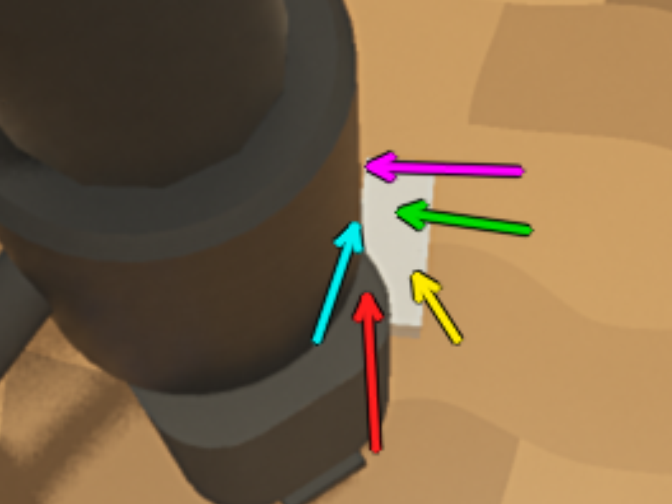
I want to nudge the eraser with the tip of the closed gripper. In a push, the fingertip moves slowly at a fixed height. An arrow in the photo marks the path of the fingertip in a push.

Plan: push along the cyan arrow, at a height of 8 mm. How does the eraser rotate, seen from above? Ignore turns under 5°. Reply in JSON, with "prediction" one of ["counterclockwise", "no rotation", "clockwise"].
{"prediction": "no rotation"}
